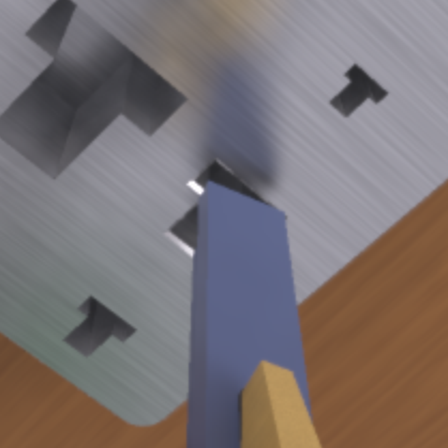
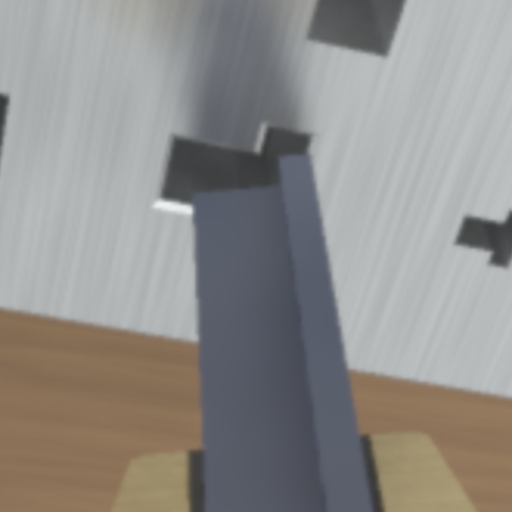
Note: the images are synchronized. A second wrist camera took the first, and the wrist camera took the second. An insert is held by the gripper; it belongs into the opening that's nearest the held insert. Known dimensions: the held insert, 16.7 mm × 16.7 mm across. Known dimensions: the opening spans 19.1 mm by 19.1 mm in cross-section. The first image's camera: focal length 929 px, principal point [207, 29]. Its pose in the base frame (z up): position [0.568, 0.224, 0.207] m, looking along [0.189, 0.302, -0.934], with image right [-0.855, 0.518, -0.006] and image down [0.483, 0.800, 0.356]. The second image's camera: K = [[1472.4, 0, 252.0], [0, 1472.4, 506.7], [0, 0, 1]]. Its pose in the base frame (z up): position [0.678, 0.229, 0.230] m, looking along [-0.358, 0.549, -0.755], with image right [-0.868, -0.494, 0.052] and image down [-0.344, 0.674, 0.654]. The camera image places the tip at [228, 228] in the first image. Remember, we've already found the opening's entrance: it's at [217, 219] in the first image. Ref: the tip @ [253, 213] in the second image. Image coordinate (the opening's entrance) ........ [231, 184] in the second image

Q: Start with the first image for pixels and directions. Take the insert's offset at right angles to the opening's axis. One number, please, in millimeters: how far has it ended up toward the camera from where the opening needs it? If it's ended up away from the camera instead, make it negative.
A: +2 mm
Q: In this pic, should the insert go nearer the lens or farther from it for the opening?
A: Farther
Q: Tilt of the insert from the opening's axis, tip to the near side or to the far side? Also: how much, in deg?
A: 0°
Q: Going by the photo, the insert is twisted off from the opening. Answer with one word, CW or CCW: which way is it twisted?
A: CCW
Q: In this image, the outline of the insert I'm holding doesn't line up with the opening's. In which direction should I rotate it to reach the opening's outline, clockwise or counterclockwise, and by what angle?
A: Clockwise, 18°.
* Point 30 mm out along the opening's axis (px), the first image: [218, 311]
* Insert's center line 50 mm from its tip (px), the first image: [233, 413]
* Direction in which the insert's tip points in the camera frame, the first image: [0.01, -0.36, 0.93]
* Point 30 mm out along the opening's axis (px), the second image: [241, 299]
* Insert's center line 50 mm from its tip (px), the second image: [276, 432]
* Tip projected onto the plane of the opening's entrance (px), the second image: [251, 189]
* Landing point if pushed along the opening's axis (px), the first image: [227, 210]
